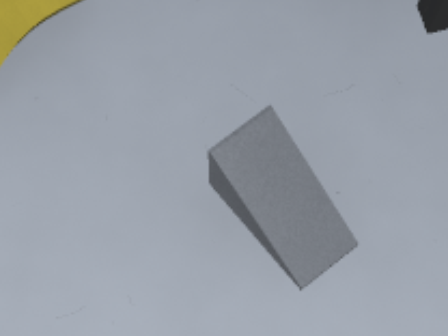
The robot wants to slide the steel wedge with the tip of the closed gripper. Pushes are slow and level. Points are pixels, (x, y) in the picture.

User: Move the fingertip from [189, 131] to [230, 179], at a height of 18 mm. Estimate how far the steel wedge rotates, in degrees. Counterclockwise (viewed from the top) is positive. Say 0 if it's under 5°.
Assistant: 14
